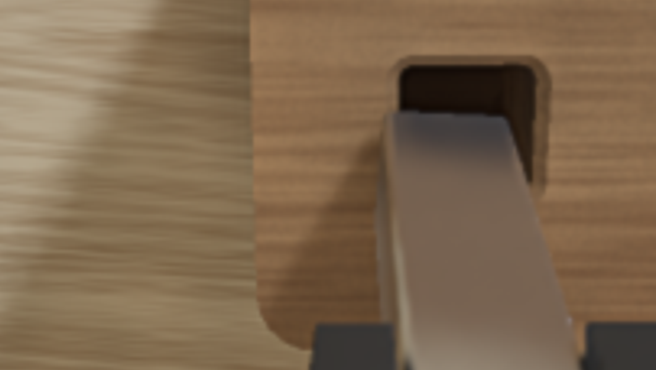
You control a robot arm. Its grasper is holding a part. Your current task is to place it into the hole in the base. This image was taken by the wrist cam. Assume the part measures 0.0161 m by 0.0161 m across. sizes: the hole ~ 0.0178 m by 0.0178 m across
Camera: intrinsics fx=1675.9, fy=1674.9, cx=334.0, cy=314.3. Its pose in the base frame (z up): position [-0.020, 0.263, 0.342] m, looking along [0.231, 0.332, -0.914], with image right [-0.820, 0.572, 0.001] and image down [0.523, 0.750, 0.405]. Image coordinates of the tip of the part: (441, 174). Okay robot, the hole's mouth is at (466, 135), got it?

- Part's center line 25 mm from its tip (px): (453, 246)
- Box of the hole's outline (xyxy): [396, 67, 539, 200]
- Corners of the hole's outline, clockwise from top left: (398, 67), (539, 67), (532, 200), (396, 200)
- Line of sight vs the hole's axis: 18.3°
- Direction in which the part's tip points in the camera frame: [0.00, -0.40, 0.91]
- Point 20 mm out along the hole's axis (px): (479, 187)
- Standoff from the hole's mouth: 2.3 mm
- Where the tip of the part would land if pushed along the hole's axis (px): (440, 168)
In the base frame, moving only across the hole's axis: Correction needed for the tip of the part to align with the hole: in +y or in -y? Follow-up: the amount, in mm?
-y, 1.8 mm
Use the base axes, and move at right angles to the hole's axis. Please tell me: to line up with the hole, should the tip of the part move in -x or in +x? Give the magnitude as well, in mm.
-x, 5.3 mm
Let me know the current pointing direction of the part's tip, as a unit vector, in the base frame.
[0.00, 0.00, -1.00]
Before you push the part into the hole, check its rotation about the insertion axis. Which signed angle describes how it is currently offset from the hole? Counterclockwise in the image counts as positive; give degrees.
-3.1°
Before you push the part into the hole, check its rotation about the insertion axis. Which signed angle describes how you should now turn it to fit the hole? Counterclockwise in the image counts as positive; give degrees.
+3.1°
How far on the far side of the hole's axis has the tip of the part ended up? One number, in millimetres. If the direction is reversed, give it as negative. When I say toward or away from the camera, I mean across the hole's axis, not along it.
3.6
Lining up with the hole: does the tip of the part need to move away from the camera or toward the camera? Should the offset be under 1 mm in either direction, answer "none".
Toward
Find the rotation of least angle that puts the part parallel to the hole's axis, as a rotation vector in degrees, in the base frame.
[0, 0, 0]
